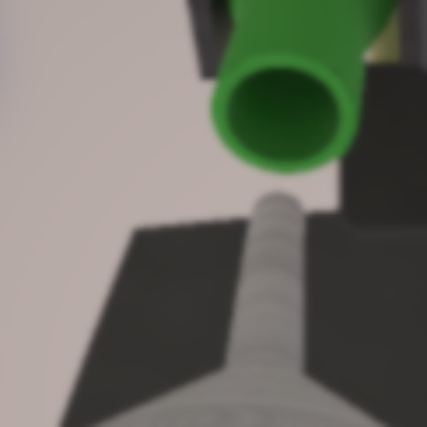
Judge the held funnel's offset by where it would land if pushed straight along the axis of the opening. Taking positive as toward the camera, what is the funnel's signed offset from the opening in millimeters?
+1.0 mm
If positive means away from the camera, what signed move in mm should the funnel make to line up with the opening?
+1.0 mm
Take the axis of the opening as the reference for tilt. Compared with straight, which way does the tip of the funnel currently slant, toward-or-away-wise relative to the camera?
Away from the camera
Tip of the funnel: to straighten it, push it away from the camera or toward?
Toward
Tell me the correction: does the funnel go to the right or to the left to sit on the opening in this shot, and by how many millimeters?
To the left, 1.7 millimeters
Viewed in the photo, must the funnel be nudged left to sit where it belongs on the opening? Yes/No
Yes
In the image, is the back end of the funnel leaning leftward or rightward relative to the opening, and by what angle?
Rightward, 3.1°
